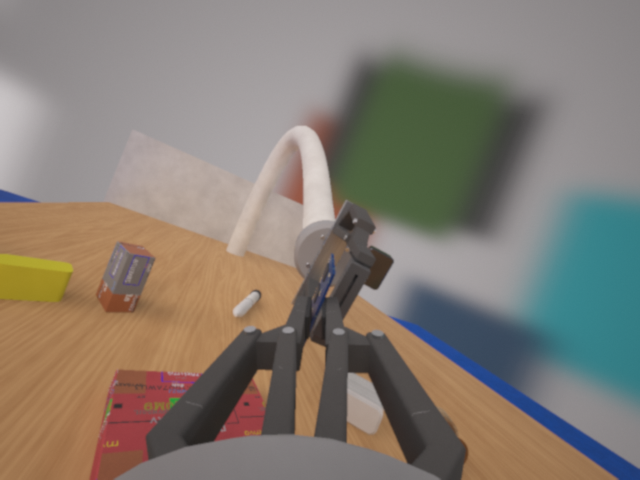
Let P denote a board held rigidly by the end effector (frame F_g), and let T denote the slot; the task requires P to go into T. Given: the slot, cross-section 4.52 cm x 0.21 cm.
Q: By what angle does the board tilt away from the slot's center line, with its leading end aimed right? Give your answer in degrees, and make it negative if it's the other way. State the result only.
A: -6
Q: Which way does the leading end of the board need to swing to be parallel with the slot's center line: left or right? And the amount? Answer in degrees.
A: 6 degrees right
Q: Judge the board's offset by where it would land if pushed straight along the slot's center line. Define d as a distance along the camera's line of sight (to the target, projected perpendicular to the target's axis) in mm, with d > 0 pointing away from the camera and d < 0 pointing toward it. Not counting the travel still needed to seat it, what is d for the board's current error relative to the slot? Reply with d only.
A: -10
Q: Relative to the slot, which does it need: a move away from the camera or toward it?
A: away
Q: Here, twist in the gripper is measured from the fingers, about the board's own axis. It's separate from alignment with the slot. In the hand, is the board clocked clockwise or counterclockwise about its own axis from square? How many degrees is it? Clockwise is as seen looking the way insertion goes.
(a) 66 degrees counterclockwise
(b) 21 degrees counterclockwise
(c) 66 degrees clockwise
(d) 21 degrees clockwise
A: d
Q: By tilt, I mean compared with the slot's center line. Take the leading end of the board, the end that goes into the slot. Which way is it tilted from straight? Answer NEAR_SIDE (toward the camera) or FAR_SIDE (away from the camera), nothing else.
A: NEAR_SIDE
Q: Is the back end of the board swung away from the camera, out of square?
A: Yes
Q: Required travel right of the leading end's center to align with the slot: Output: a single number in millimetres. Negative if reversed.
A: 16
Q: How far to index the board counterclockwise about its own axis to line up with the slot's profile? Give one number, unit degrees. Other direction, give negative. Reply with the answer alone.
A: -6
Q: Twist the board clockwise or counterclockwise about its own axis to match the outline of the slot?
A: clockwise
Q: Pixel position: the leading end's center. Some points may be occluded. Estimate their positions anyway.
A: [319, 284]
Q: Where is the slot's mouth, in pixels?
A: [340, 303]
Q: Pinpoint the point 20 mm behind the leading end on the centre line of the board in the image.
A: [318, 296]
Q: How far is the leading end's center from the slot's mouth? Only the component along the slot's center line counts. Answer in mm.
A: 2 mm
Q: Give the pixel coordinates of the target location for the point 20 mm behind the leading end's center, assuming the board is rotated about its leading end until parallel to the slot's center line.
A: [315, 293]
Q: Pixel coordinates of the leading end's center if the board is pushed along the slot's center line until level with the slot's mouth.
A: [320, 283]
